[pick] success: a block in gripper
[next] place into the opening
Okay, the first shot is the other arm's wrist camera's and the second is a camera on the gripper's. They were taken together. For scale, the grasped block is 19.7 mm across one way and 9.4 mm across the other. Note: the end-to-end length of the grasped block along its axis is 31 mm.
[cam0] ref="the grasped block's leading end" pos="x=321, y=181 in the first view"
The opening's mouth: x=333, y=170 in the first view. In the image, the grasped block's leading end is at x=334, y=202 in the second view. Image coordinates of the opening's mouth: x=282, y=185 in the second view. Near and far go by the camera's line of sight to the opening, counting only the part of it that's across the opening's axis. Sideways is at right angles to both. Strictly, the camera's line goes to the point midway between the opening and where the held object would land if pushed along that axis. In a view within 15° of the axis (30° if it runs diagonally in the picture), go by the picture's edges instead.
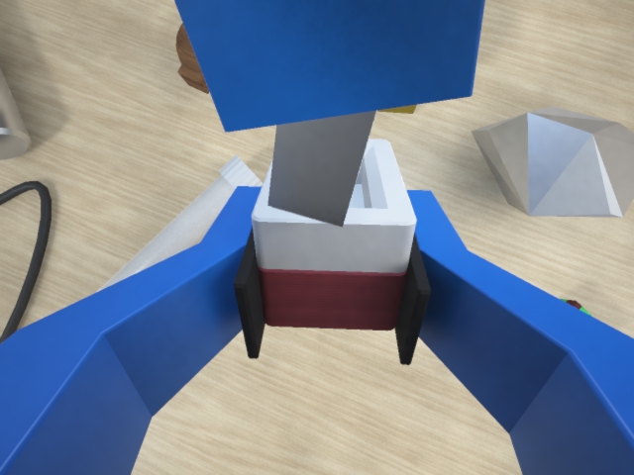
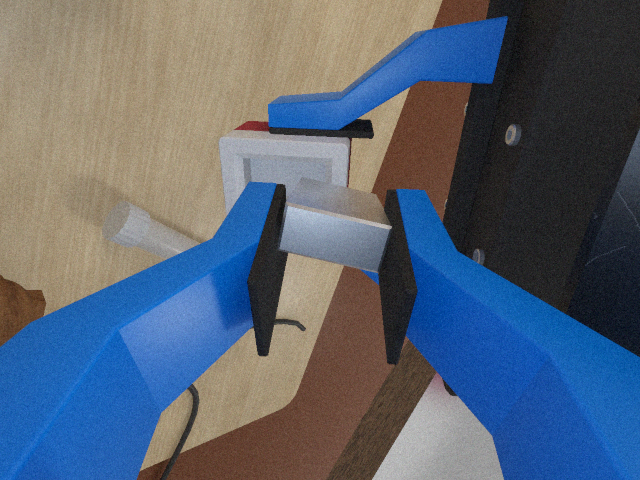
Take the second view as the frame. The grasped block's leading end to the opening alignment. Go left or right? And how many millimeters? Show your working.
Tip at x=334, y=202, opening at x=282, y=185
Gap along the axis ≈ 5.1 mm
Pushed straight in, it lands at x=336, y=195
Its miss has a component of 53.3 px right
Scale that way ≈ 3.64 px/mm
Offset = 53.3 / 3.64 = 14.6 mm
=> Left, 14.6 mm
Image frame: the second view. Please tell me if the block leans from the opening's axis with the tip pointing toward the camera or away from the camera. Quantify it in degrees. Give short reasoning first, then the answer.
Tip at x=334, y=202
30 mm back along its center line: x=333, y=238
If it were straight, that would be at x=320, y=263
The difference has a component of 27.0 px toward the camera
At about 4.64 px/mm, that's 27.0 / 4.64 = 5.8 mm
Its back end leans asin(5.8 / 30) = 11° that way, so its tip points away from the camera
=> Away, 11°
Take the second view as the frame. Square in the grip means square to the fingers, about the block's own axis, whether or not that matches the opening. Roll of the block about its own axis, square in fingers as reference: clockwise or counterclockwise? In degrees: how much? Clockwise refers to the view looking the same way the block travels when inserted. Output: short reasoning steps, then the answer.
Across its tip, its midline runs from x=300, y=194 to x=368, y=210
Square in the fingers, that would run from x=299, y=200 to x=370, y=204
So it's rolled about 10° clockwise
=> Clockwise, 10°
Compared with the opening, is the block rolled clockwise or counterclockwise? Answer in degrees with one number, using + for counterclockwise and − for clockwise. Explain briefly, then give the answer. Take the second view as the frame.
Across its tip, its midline runs from x=300, y=194 to x=368, y=210
Matched to the opening, that would run from x=299, y=200 to x=370, y=204
So it's rolled about 10° clockwise
=> -10
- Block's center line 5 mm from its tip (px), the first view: x=328, y=149
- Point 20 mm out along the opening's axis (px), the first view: x=337, y=49
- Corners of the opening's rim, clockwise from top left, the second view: x=240, y=160, x=324, y=165, x=323, y=209, x=244, y=203
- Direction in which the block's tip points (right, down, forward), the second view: [0.05, -0.32, 0.95]
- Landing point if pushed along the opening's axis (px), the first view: x=321, y=212
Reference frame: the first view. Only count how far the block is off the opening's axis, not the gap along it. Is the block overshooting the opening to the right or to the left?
left
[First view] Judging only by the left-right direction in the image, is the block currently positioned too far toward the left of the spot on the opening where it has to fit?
Yes
